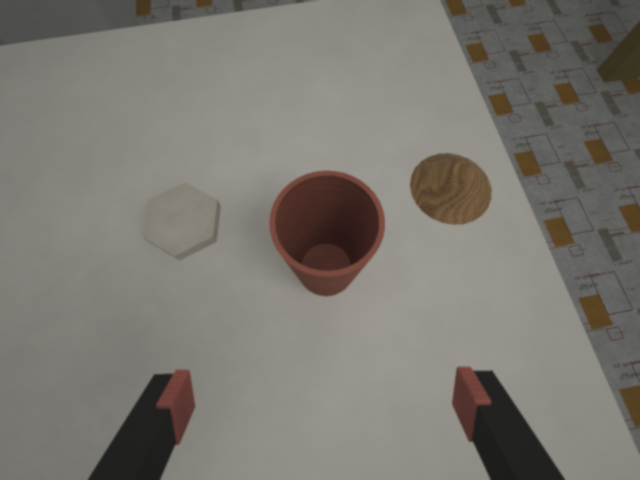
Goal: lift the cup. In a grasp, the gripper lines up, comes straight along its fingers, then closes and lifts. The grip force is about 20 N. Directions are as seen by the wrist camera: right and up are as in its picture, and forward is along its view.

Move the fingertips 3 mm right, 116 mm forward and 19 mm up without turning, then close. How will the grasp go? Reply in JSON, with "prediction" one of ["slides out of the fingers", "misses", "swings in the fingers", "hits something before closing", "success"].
{"prediction": "slides out of the fingers"}

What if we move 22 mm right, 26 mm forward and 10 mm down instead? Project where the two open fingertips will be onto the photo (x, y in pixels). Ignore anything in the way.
(267, 388) and (484, 386)

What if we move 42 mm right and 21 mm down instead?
(314, 447) and (574, 445)
